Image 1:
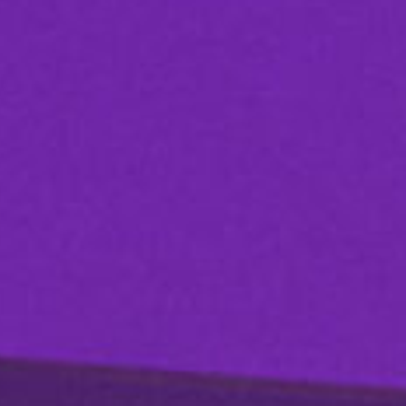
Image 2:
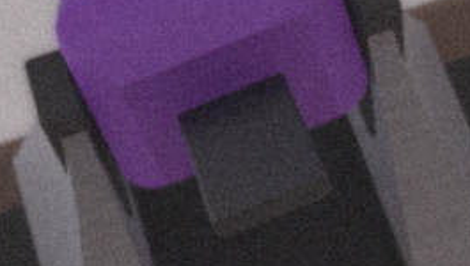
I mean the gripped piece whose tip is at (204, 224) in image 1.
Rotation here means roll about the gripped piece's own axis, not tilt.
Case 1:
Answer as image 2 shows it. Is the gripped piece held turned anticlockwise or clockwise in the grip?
anticlockwise
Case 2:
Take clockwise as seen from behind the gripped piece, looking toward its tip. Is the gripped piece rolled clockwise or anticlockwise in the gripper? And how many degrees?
clockwise, 4.6°
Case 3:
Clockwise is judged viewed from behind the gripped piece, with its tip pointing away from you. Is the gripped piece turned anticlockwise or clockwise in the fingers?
clockwise
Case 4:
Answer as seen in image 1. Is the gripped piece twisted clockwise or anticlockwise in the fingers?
clockwise
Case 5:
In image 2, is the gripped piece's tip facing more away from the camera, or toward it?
toward
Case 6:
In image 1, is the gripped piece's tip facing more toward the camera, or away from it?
away
